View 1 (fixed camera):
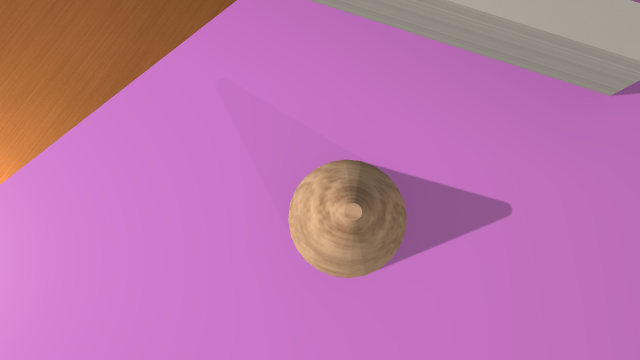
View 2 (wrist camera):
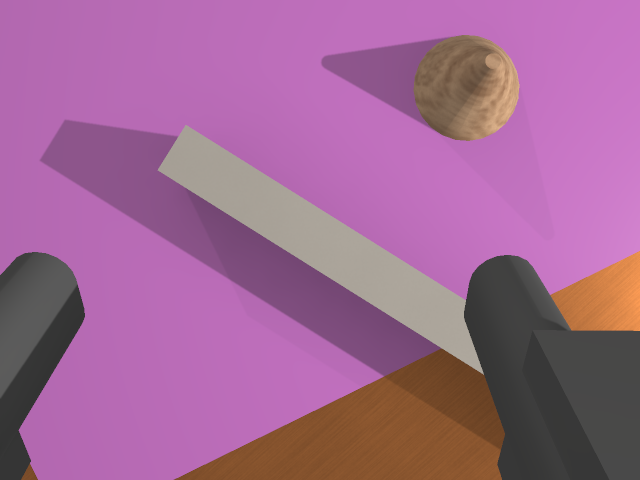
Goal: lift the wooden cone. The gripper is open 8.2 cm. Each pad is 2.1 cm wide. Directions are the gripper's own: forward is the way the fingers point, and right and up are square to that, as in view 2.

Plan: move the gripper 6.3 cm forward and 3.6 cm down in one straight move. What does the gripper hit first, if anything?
The plastic bar
